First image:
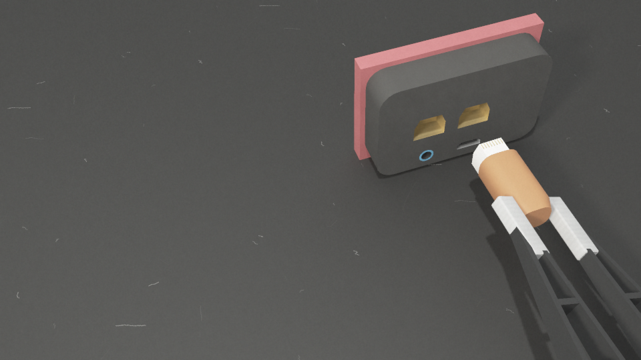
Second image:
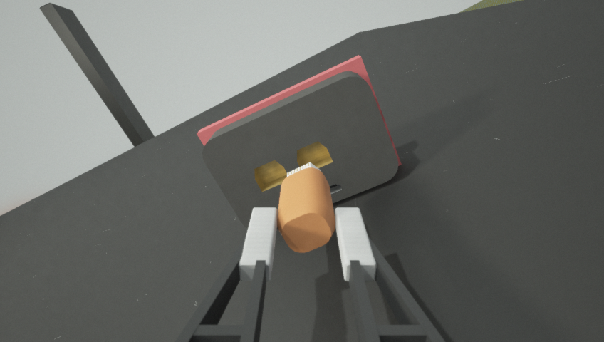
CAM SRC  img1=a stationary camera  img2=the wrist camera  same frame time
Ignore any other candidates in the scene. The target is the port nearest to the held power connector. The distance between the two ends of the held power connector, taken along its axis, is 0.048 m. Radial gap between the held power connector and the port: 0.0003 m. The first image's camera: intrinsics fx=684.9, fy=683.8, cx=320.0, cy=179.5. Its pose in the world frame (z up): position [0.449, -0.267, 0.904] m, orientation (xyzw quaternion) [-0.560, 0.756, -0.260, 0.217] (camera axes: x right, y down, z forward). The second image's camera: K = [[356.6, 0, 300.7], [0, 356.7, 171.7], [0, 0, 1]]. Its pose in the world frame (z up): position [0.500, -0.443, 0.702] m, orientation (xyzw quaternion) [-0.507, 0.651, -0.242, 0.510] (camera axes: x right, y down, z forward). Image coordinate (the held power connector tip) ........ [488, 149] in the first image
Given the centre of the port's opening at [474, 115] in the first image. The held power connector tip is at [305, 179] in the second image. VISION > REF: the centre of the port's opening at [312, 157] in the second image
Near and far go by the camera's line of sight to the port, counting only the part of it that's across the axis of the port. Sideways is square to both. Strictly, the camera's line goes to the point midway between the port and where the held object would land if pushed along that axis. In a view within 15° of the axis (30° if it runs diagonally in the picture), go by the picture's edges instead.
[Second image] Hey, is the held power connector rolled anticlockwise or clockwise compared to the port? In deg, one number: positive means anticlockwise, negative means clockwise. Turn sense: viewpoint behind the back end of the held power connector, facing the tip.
2
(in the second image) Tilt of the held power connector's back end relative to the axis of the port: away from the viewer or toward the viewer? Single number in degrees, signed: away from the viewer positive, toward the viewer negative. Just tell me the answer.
0
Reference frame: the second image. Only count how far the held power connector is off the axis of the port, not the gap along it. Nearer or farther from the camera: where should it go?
nearer
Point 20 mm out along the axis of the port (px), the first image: [491, 140]
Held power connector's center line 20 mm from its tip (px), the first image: [506, 177]
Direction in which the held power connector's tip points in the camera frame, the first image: [-0.32, -0.72, 0.61]
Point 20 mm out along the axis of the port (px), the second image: [314, 171]
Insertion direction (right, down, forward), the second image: [0.00, -0.40, 0.92]
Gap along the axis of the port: 26 mm
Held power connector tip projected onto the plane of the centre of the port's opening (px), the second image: [304, 160]
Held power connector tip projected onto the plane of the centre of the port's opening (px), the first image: [466, 117]
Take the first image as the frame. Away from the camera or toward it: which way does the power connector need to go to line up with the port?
away
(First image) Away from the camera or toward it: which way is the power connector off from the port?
toward
